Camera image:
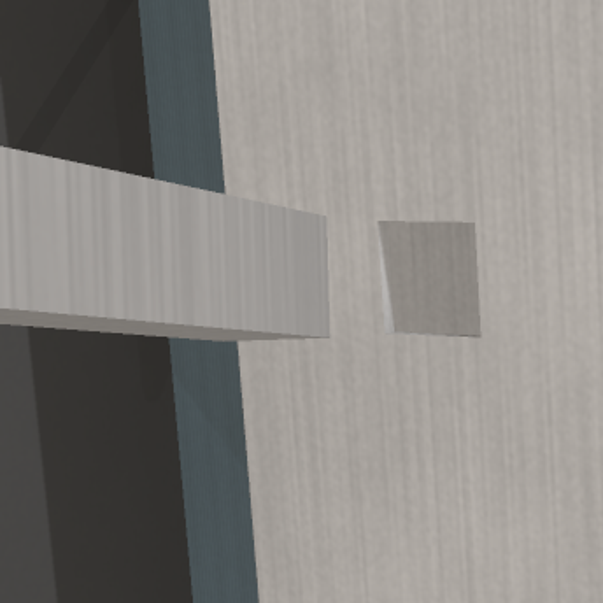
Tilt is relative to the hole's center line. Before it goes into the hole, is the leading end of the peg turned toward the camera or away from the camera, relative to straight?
away

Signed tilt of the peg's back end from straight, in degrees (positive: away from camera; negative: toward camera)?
-7°

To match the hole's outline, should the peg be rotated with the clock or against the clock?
with

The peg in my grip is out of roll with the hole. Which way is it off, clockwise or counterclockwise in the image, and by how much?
Counterclockwise, by 4°.

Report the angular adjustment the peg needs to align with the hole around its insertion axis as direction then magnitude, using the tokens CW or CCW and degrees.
CW 4

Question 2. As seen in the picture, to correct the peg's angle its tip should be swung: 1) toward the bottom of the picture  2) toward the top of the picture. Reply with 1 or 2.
2

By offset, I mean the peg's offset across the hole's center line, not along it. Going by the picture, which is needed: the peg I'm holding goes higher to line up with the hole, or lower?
lower

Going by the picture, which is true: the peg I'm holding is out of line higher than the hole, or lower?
higher

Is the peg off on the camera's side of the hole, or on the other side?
the camera's side

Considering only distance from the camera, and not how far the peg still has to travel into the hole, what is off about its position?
It is too close to the camera

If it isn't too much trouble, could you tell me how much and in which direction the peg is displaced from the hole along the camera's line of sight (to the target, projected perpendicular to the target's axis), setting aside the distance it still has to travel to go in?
5.3 mm toward the camera
